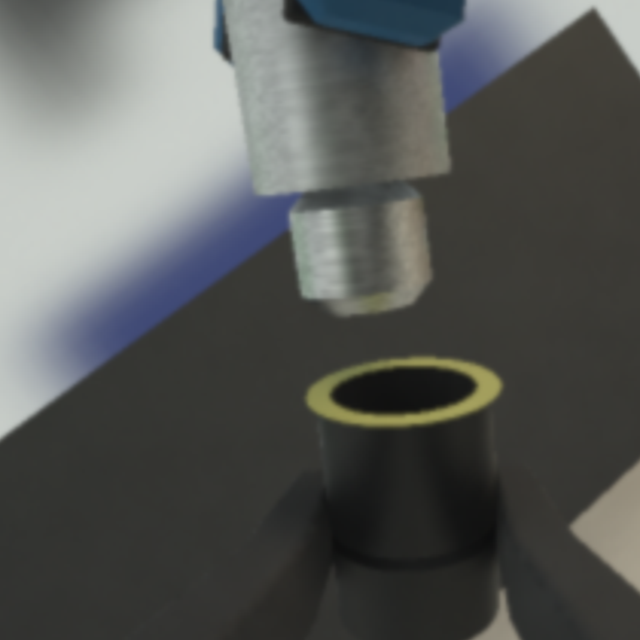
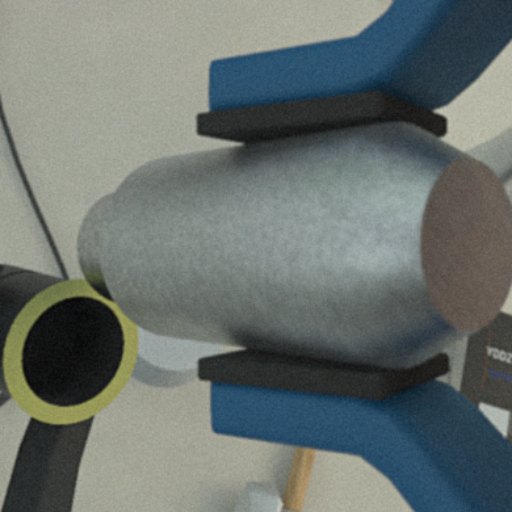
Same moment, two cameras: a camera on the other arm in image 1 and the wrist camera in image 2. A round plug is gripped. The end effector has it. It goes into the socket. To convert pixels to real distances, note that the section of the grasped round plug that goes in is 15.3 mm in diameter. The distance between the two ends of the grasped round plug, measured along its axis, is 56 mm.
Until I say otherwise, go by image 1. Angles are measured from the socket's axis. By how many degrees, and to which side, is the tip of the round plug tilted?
3° to the right

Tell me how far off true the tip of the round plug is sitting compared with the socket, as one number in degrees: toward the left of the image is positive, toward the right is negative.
-3°

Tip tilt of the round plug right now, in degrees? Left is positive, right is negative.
-3°

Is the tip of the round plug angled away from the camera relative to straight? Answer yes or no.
no

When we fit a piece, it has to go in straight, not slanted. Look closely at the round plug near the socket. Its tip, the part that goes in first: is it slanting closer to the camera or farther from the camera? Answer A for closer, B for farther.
A

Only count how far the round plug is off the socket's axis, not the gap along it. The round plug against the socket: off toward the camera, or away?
away

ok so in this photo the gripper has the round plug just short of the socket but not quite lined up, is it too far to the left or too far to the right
too far to the left

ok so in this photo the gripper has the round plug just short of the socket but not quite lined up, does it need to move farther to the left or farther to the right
farther to the right

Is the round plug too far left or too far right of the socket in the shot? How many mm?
Left, 3.0 mm
